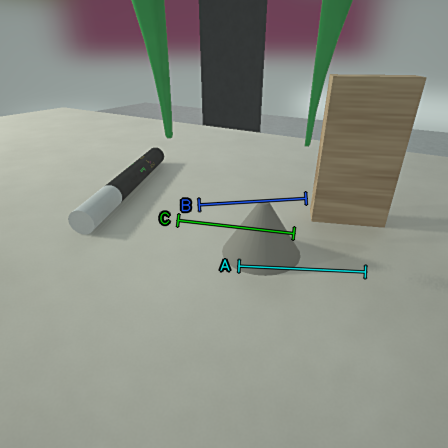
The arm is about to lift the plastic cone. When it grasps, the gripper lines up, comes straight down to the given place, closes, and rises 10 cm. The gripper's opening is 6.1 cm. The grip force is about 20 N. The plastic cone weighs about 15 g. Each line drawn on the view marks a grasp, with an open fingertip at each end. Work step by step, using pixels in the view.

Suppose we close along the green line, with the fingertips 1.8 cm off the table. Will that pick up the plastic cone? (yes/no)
Open fingertips: (178, 220) and (293, 233)
Way in: clear.
The fingers overlap it by 0.8 cm from their tips.
They only catch its edge, so the first finger pushes it aside.
Answer: no
